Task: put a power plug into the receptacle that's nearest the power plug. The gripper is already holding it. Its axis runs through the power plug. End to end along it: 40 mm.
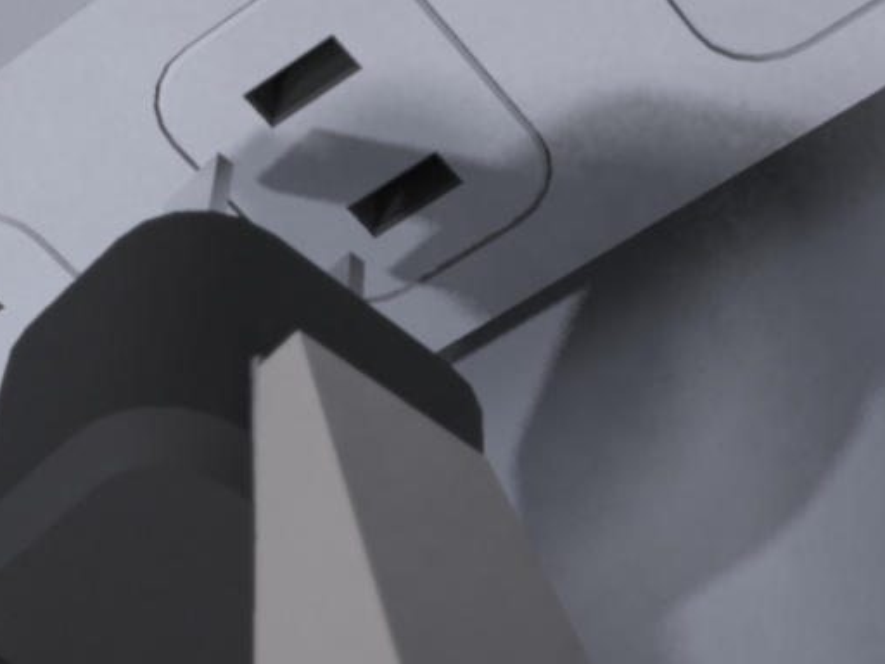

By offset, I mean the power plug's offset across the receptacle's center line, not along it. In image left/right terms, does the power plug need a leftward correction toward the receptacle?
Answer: No
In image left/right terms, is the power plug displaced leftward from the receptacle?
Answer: Yes
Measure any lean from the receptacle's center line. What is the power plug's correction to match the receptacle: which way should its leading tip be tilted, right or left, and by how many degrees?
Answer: Left, 3 degrees
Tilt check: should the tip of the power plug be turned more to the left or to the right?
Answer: left
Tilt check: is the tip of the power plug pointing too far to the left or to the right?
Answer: right
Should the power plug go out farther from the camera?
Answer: No
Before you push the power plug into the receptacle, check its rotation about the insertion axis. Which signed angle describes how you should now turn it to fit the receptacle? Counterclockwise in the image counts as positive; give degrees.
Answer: -11°
